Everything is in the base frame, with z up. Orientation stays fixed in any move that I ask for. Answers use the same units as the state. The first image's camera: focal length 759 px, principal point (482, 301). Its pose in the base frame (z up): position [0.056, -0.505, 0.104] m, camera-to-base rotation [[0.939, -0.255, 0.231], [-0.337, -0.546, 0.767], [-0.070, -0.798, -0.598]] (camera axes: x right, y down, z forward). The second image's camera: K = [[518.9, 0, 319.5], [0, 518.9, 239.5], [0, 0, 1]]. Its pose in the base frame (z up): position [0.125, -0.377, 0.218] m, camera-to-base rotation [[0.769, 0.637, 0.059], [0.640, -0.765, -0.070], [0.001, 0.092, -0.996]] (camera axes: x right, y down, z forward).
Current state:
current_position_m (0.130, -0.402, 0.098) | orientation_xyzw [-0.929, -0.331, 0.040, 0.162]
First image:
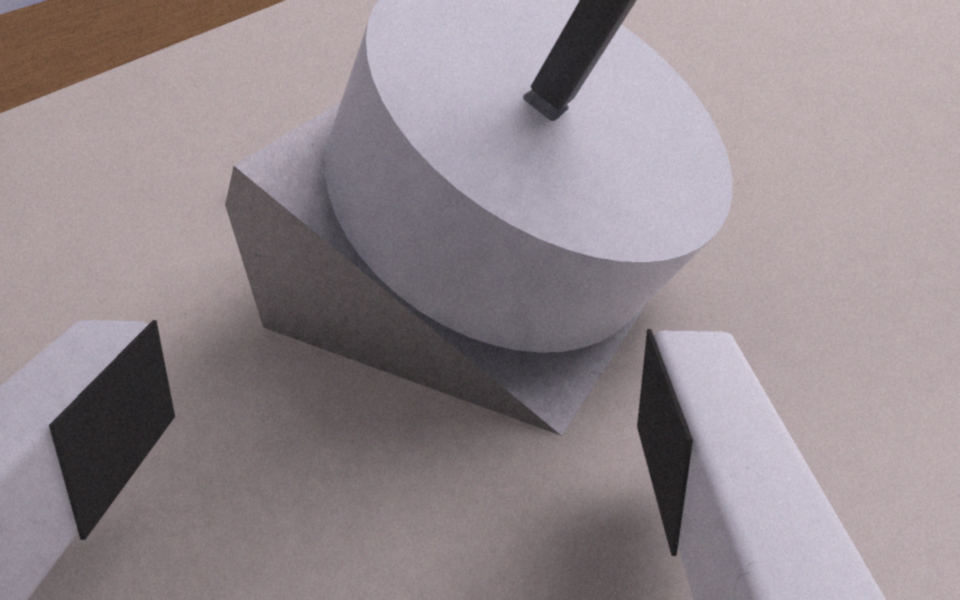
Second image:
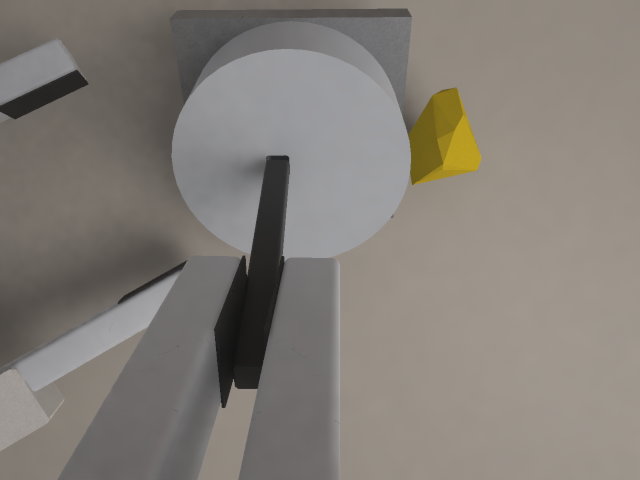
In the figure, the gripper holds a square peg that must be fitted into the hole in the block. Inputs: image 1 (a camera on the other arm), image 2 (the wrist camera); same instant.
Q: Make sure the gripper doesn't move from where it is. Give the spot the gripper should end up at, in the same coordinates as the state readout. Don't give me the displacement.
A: (0.130, -0.402, 0.098)
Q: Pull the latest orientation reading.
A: [-0.929, -0.331, 0.040, 0.162]
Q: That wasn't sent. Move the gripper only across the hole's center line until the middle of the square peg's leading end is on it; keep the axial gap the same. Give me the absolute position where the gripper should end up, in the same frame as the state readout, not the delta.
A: (0.130, -0.402, 0.098)
